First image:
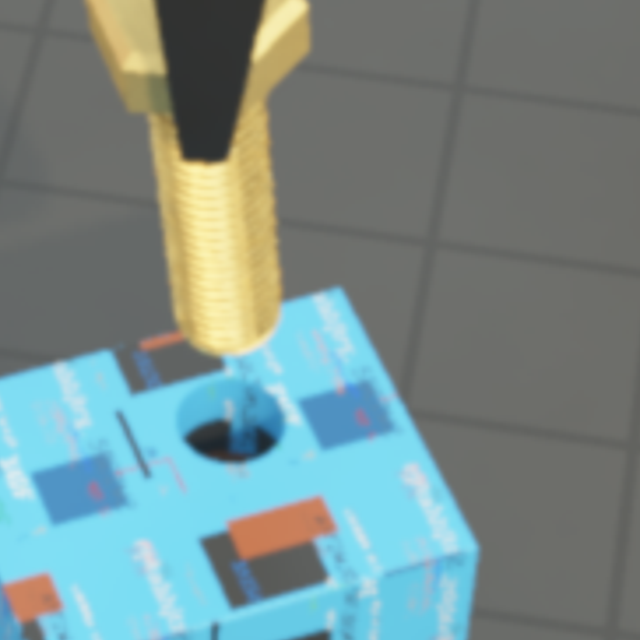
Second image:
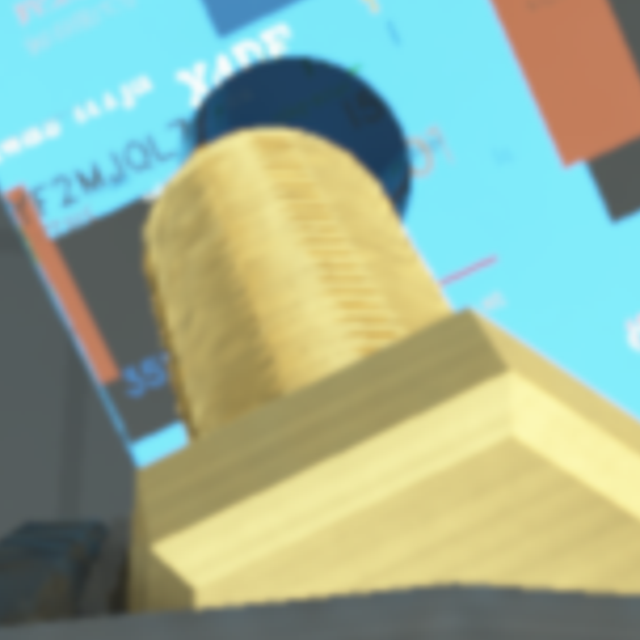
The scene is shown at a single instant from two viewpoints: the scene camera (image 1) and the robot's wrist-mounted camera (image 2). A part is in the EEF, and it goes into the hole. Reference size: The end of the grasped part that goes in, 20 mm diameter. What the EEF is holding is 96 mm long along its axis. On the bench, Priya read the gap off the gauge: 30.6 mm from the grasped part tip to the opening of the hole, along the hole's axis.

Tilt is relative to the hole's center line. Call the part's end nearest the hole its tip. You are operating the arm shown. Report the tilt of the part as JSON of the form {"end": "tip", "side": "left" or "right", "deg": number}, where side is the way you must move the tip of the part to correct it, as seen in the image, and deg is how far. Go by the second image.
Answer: {"end": "tip", "side": "right", "deg": 9}

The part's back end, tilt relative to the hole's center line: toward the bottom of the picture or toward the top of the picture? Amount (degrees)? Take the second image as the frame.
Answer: 4 degrees down

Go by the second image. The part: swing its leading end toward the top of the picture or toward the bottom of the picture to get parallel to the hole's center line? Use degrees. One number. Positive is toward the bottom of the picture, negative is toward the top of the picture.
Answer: +4

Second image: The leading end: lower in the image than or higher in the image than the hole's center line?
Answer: lower
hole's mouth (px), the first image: (231, 421)
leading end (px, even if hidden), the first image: (229, 312)
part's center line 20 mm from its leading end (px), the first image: (222, 252)
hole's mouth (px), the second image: (294, 175)
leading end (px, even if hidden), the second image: (269, 250)
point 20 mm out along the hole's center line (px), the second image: (282, 212)
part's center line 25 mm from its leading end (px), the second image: (304, 338)
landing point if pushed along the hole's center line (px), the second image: (289, 190)
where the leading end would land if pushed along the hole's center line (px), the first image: (224, 418)

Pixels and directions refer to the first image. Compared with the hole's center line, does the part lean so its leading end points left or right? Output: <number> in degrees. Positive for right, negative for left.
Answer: +5

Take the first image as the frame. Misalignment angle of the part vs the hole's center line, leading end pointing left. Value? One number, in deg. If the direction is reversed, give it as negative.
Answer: -5

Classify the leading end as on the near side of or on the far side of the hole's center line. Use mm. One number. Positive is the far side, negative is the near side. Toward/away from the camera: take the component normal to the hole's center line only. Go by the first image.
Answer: +0.5
